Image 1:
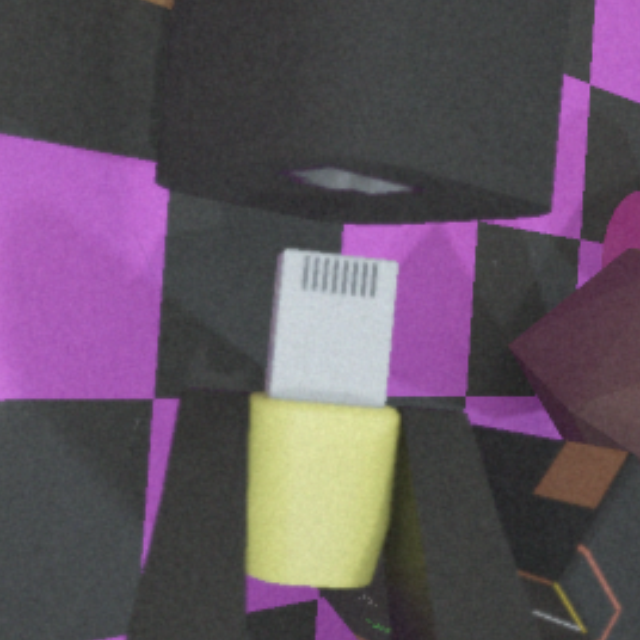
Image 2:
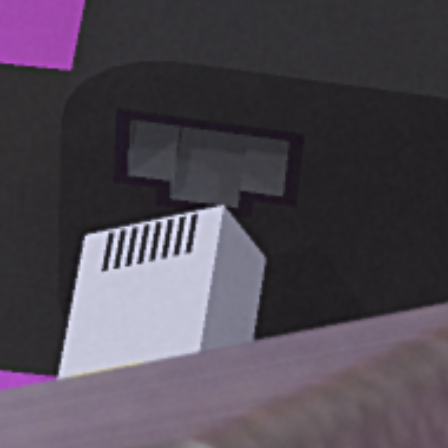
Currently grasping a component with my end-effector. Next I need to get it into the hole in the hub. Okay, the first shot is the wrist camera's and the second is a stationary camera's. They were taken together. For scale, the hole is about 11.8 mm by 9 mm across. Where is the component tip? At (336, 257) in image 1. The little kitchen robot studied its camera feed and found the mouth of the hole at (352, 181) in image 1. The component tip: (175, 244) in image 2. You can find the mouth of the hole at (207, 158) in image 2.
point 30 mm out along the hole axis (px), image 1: (324, 465)
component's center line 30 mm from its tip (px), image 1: (308, 546)
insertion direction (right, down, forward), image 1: [0.10, -0.99, 0.04]
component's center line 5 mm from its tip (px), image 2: (166, 299)
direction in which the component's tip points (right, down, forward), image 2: [0.14, -0.85, 0.50]
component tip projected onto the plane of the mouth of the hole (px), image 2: (191, 155)
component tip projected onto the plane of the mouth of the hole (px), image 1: (344, 178)
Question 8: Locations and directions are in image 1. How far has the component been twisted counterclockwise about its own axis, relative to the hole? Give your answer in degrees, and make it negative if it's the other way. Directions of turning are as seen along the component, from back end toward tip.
31
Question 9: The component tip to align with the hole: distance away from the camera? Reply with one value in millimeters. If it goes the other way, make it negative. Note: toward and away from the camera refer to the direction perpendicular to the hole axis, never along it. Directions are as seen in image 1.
1
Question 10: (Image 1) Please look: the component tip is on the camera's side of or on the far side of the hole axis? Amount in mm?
camera's side, 1 mm
